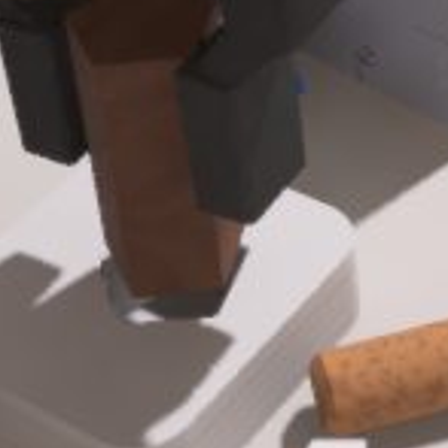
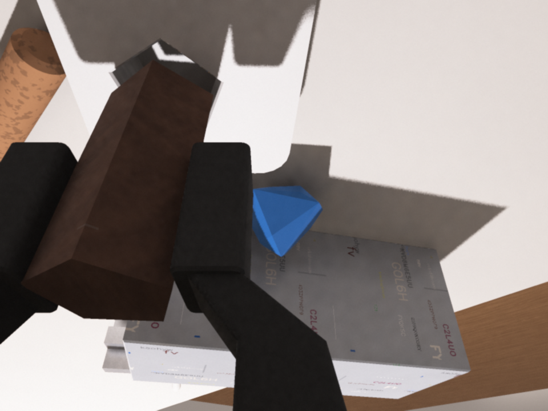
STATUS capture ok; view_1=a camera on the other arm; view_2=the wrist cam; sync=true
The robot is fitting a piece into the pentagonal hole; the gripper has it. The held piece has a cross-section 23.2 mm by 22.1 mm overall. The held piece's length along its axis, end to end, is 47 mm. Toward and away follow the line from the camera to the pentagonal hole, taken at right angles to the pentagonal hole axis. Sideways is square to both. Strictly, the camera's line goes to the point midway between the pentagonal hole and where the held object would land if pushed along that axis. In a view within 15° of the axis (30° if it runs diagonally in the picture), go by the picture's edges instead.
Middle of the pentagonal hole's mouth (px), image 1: x=171, y=271
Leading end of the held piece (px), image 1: x=176, y=250
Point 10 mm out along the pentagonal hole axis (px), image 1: x=164, y=225
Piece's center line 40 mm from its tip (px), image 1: x=147, y=57
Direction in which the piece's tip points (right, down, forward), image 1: [0.06, 0.83, 0.55]
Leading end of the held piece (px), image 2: x=166, y=107
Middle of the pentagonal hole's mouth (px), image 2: x=169, y=92
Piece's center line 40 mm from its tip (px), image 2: x=116, y=258
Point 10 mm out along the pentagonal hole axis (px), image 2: x=160, y=120
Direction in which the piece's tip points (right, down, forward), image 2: [0.04, -0.79, 0.61]
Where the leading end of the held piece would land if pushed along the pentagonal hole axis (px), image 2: x=168, y=98
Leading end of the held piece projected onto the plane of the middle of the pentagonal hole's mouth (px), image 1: x=178, y=266
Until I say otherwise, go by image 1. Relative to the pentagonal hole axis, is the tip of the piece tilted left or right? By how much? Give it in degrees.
Left, 1°
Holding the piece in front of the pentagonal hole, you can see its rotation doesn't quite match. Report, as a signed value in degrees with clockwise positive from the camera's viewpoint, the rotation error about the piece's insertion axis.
-5 degrees
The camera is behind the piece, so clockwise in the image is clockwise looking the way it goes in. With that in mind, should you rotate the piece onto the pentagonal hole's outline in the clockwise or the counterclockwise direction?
Rotate it in the clockwise direction.
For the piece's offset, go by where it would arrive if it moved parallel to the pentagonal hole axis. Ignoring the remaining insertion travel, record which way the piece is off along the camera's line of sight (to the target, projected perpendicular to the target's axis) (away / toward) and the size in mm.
Away, 0.9 mm
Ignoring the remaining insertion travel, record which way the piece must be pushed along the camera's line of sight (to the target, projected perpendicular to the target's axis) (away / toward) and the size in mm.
Toward, 0.9 mm
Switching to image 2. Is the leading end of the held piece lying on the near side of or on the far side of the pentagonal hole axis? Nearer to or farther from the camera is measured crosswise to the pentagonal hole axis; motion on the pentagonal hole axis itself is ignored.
Far side
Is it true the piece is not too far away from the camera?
No
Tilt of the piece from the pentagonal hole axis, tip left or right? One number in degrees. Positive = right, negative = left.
1
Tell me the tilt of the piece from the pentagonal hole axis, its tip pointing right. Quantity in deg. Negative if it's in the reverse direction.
1
